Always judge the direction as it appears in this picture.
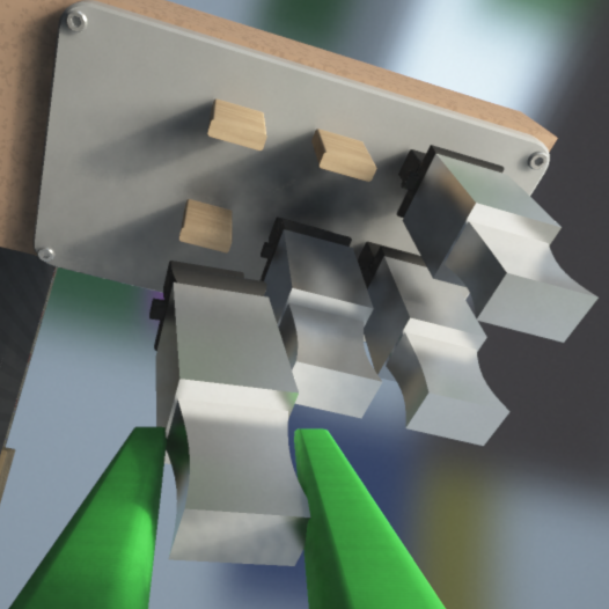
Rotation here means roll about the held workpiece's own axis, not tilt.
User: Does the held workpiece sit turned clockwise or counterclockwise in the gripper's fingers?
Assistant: Clockwise
